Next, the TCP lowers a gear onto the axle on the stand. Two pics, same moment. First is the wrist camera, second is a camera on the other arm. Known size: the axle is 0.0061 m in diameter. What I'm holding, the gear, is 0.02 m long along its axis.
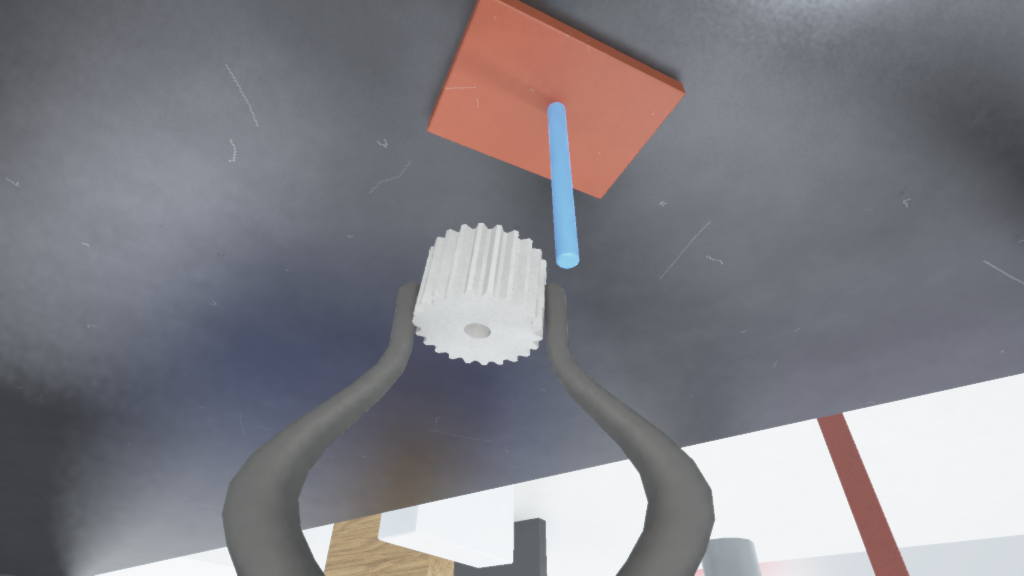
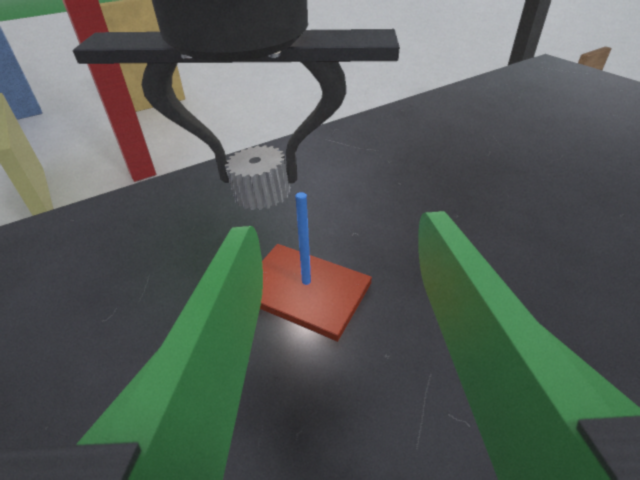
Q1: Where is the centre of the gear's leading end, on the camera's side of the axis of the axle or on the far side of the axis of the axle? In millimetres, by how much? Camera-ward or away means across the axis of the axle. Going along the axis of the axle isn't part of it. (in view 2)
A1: Far side, 3.2 mm
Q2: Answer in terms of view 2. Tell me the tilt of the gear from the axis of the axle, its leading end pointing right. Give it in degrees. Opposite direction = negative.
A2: 4
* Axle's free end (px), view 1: x=567, y=262
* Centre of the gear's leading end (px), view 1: x=487, y=266
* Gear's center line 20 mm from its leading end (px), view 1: x=477, y=329
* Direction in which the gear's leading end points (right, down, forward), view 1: [0.09, -0.77, 0.63]
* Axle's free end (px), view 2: x=300, y=195
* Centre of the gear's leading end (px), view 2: x=262, y=193
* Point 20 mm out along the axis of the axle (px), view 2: x=298, y=163
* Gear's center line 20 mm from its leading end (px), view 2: x=255, y=161
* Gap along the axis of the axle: 1.4 mm
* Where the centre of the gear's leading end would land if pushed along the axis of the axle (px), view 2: x=262, y=195
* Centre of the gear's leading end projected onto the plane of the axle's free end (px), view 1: x=487, y=262
